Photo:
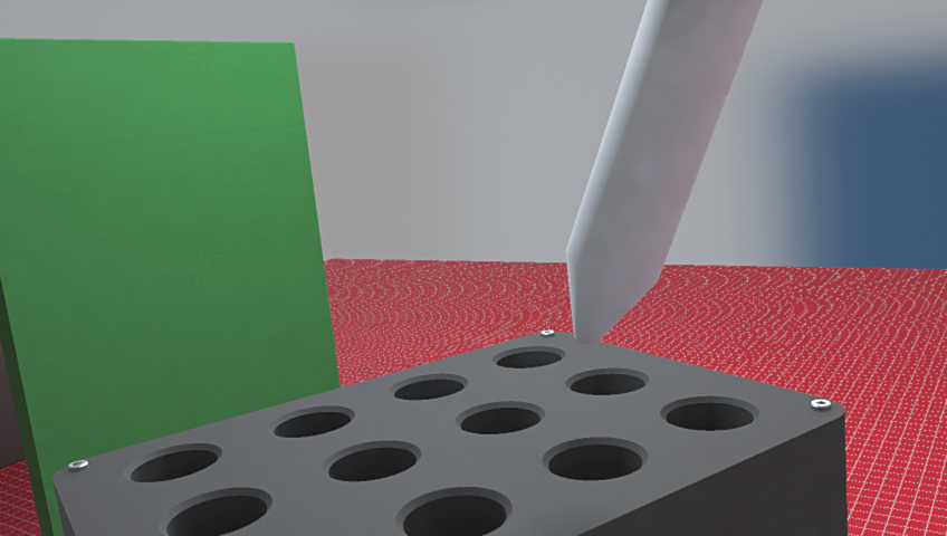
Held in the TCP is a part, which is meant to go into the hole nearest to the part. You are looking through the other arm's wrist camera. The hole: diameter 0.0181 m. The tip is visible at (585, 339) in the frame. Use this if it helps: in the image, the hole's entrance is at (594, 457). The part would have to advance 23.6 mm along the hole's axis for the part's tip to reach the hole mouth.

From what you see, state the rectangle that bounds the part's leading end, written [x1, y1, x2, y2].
[574, 334, 596, 345]
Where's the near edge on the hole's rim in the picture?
(596, 477)
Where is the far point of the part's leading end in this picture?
(585, 335)
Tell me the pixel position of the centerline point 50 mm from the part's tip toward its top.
(676, 79)
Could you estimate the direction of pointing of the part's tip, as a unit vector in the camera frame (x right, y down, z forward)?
[-0.26, 0.90, 0.34]
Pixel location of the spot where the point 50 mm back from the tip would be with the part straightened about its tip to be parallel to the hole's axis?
(563, 68)
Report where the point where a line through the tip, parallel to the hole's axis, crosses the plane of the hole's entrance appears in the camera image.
(594, 457)
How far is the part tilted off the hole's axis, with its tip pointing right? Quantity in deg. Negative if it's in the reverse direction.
-22
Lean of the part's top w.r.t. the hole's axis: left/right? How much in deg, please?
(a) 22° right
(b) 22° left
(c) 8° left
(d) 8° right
a
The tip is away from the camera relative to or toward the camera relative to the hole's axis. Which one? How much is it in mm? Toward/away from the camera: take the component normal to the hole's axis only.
0.0 mm
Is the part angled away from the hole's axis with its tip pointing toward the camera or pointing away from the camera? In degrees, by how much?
Away, 8°
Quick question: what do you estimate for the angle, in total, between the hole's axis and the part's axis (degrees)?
23°
